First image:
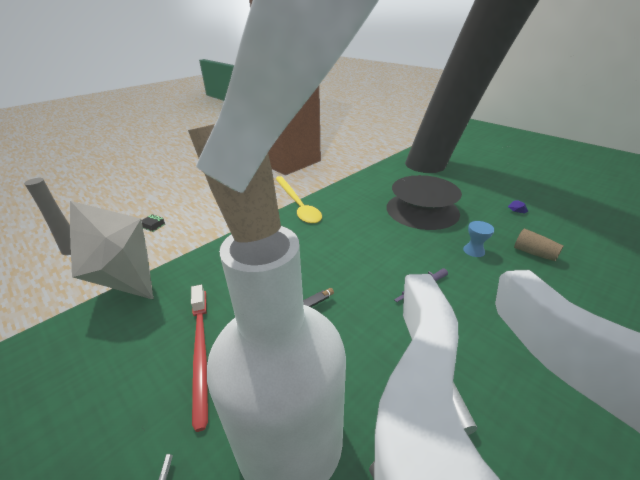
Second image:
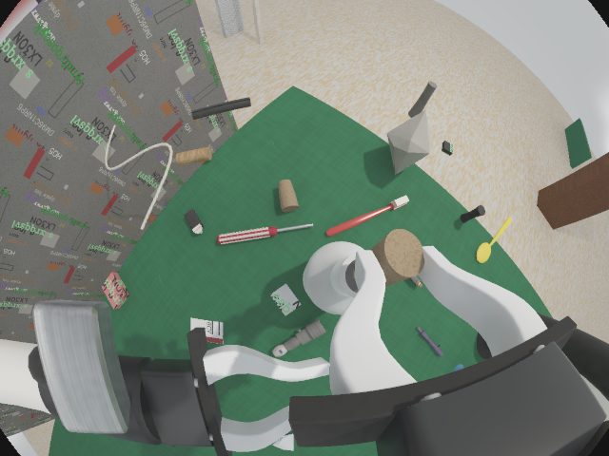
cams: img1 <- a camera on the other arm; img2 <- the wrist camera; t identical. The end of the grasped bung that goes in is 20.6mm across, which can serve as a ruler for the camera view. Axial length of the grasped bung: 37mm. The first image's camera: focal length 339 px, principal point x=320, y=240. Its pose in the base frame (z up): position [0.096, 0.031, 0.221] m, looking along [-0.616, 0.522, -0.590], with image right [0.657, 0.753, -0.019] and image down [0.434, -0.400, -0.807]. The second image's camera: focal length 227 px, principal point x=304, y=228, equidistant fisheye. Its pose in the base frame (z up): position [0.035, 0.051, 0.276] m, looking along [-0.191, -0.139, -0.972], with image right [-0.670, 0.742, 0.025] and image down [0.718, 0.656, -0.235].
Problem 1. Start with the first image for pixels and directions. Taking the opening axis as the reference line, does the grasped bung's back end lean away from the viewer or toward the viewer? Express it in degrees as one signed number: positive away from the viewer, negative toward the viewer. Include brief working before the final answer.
If it were straight, the grasped bung would be seen about 56° from end-on
It's seen about 72° from end-on
Its back end leans 72 - 56 = 16° away from the viewer, so its leading end points toward the viewer
Final answer: 16
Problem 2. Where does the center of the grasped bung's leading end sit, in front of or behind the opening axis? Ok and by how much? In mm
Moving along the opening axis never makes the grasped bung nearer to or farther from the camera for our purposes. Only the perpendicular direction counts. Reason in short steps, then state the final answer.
The first image: leading end at x=257, y=231, opening at x=259, y=245
The second image: leading end at x=366, y=275, opening at x=363, y=275
Let g be the gap along the axis, d the offset away from the first image's camera, and s the offset to the right in the first image
s ≈ -0.1 mm
In the first image it looks 4.9 mm out along the axis: 0.81 g + 0.59 d = 4.9
In the second image it looks 1.8 mm out along the axis: 0.28 g + 0.92 d + 0.26 s = 1.8
Solving: g = 5.9 mm, d = 0.2 mm
Final answer: 0.2 mm behind
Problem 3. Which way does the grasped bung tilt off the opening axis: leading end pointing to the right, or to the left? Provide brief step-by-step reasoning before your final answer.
Leading end at x=257, y=231
10 mm back along its center line: x=249, y=204
If it were straight, that would be at x=253, y=207
The difference has a component of 4.0 px to the left
At about 3.06 px/mm, that's 4.0 / 3.06 = 1.3 mm
Its back end leans asin(1.3 / 10) = 7° that way, so its leading end points to the right
Final answer: Right
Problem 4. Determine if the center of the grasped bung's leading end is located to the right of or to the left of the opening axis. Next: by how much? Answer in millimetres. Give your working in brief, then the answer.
Leading end at x=257, y=231, opening at x=259, y=245
Gap along the axis ≈ 5.9 mm
Pushed straight in, it lands at x=259, y=245
Its miss has a component of 0.3 px to the left
Scale that way ≈ 2.85 px/mm
Offset = 0.3 / 2.85 = 0.1 mm
Final answer: 0.1 mm left
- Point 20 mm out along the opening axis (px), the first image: x=252, y=196
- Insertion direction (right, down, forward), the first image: [0.02, 0.81, 0.59]
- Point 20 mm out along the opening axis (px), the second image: x=374, y=274
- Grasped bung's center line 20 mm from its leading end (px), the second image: x=385, y=264
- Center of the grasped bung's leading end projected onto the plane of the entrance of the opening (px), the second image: x=363, y=275
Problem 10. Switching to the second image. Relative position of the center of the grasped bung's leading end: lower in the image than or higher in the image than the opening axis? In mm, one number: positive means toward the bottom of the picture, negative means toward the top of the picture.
-0.2
